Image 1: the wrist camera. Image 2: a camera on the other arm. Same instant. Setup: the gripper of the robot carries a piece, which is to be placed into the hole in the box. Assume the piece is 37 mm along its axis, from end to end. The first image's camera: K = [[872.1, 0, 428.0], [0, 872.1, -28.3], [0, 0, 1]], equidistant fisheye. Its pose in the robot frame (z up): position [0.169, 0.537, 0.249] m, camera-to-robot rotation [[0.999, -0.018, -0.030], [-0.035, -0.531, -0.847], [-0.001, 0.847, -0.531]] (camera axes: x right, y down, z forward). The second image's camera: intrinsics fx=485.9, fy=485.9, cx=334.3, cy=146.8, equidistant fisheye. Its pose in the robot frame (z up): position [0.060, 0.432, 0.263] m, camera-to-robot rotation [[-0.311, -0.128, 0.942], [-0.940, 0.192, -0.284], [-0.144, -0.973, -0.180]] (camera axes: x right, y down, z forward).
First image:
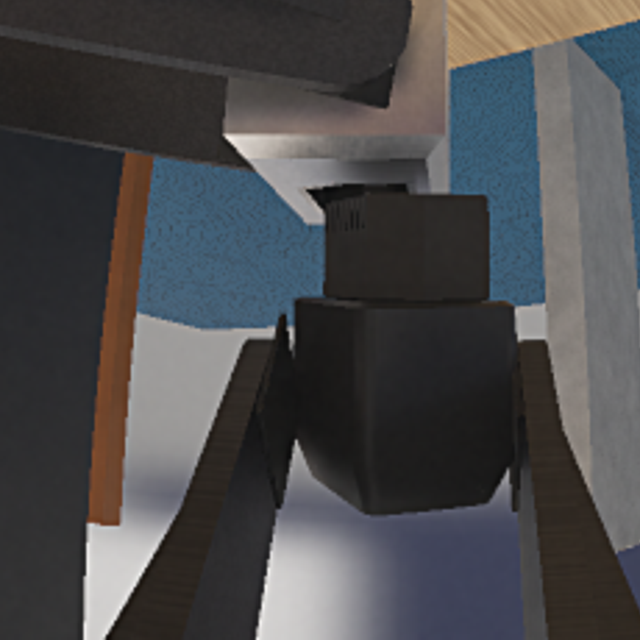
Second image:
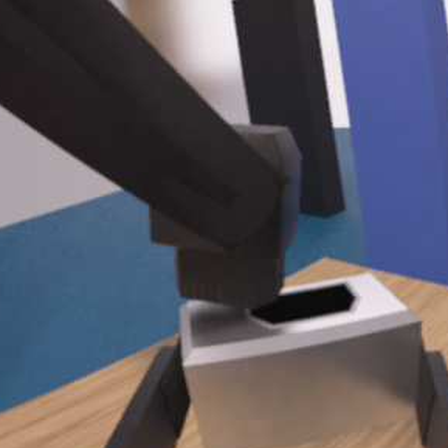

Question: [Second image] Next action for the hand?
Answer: Tilt the piece's back end 6 deg left, pivoting on its leading end. Twist it 26 deg counterclockwise, as seen from its back end. Shift the piece 0.017 m right and 0.004 m toward the camera. Then guide it straight in.
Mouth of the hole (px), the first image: [362, 201]
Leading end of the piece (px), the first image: [396, 201]
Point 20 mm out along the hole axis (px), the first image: [360, 338]
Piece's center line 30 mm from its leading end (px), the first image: [395, 436]
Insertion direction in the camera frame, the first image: [0.00, -0.90, 0.45]
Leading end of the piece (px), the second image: [226, 291]
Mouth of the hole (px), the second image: [303, 304]
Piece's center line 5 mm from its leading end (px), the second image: [226, 271]
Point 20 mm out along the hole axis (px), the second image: [296, 219]
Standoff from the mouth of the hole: 0.003 m
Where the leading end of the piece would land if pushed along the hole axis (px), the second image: [228, 304]
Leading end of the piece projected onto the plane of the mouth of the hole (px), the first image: [396, 176]
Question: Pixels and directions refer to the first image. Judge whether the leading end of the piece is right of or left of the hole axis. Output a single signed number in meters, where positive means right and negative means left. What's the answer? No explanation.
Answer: 0.005
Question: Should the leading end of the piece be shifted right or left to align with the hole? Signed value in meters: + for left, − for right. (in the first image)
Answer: 0.005
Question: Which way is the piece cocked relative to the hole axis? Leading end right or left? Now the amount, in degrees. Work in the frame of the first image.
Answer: 0 deg
